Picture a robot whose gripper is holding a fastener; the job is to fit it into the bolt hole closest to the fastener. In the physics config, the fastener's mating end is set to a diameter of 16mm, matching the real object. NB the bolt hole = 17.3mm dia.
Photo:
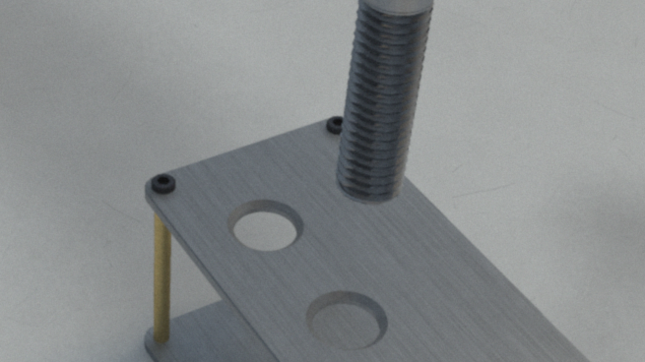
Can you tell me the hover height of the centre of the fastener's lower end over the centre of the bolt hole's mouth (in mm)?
44.6
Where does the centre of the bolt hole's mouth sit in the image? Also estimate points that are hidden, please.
[346, 319]
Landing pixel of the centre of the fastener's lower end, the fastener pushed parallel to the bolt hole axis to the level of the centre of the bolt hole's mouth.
[349, 317]
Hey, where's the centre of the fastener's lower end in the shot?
[368, 184]
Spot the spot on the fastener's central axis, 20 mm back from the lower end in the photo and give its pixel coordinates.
[378, 116]
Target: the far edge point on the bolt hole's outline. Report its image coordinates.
[350, 296]
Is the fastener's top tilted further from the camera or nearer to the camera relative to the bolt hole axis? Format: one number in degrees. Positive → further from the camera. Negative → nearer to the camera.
0
